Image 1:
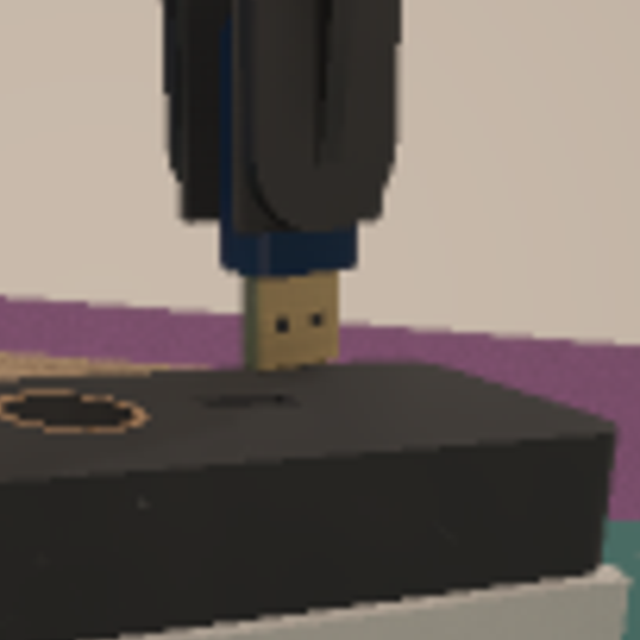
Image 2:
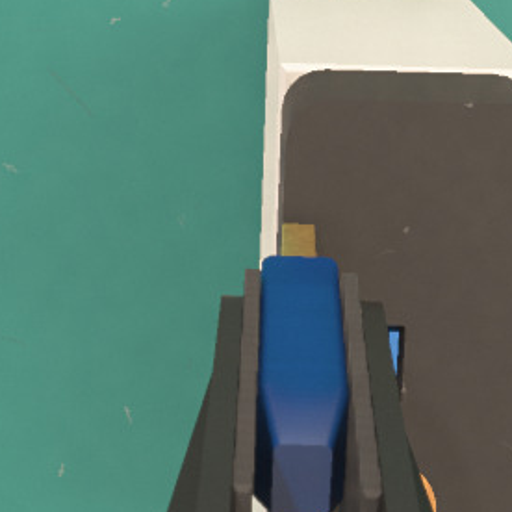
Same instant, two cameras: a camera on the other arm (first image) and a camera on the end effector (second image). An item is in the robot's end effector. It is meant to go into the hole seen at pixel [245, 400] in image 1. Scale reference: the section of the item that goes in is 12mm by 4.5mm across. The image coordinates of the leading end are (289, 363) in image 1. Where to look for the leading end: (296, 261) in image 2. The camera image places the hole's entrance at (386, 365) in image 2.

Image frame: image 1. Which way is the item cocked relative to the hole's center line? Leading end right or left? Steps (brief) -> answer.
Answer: Leading end at (289, 363)
10 mm back along its center line: (289, 285)
If it were straight, that would be at (297, 285)
The difference has a component of 7.6 px left
At about 8.09 px/mm, that's 7.6 / 8.09 = 0.9 mm
Its rear end leans asin(0.9 / 10) = 5° that way, so its leading end points right
So: Right
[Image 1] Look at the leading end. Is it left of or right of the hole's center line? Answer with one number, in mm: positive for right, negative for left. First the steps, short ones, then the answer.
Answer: Leading end at (289, 363), hole at (245, 400)
Gap along the axis ≈ 0.7 mm
Pushed straight in, it lands at (289, 369)
Its miss has a component of 40.2 px right
Scale that way ≈ 8.37 px/mm
Offset = 40.2 / 8.37 = 4.8 mm
So: 4.8
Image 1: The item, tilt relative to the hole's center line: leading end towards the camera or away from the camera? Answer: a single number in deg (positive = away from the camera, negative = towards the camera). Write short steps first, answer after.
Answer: If it were straight, the item would be seen about 79° from end-on
It's seen about 77° from end-on
Its rear end leans 79 - 77 = 2° towards the camera, so its leading end points away from the camera
So: 2
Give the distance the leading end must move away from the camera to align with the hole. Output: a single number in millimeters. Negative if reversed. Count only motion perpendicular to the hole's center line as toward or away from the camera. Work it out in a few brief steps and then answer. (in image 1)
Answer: Image 1: leading end at (289, 363), hole at (245, 400)
Image 2: leading end at (296, 261), hole at (386, 365)
Let g be the gap along the axis, d the offset away from image 1's camera, and s the offset to the right in image 1
s ≈ 4.8 mm
In image 1 it looks 5.2 mm out along the axis: 0.98 g + 0.22 d = 5.2
In image 2 it looks -16.3 mm out along the axis: 0.48 g - 0.69 d - 0.54 s = -16.3
Solving: g = 0.7 mm, d = 20.4 mm
So: -20.4
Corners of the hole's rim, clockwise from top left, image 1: (189, 398), (277, 393), (301, 403), (212, 408)
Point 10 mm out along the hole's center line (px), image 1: (253, 315)
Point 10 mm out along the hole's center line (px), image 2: (395, 401)
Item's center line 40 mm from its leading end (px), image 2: (300, 441)
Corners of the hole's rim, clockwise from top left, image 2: (372, 325), (405, 325), (401, 404), (368, 404)
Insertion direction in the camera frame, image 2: [-0.01, -0.18, 0.98]
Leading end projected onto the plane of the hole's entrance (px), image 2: (296, 259)
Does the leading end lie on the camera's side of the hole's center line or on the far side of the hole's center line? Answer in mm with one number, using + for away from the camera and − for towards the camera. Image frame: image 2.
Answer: -18.4
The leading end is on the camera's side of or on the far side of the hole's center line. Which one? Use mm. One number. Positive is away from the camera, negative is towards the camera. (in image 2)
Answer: -18.4
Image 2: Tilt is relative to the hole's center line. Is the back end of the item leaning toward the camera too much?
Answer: No
